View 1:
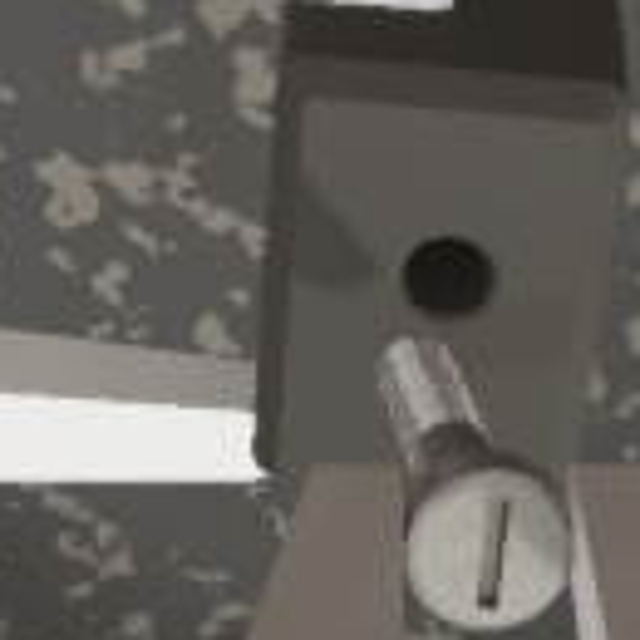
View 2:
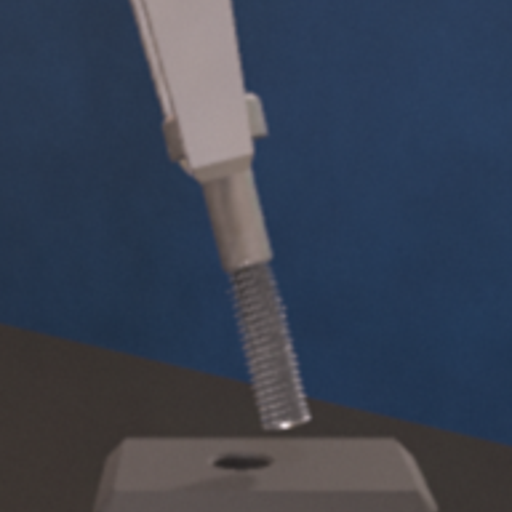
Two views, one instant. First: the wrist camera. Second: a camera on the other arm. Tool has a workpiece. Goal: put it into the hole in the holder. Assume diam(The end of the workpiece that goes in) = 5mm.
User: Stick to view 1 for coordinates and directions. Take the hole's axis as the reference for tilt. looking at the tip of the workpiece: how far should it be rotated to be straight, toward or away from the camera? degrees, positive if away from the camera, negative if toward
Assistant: -14°
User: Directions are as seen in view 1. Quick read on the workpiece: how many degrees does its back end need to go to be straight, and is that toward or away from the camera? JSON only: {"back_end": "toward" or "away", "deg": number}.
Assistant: {"back_end": "away", "deg": 14}
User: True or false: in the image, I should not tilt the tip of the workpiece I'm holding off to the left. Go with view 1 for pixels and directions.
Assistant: True
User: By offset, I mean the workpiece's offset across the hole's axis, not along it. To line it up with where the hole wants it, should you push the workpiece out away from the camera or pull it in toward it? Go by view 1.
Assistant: Pull in
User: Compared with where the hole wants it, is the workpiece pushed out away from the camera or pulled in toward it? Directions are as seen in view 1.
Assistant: Pushed out
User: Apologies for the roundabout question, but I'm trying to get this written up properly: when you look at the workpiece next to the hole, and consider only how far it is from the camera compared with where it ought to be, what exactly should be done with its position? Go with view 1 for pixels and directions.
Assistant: Move it closer to the camera
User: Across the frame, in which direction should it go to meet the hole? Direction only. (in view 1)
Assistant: right
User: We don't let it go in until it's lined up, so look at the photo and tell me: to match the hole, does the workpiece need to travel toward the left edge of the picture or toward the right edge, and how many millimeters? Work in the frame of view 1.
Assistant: Toward the right edge, 2.0 mm
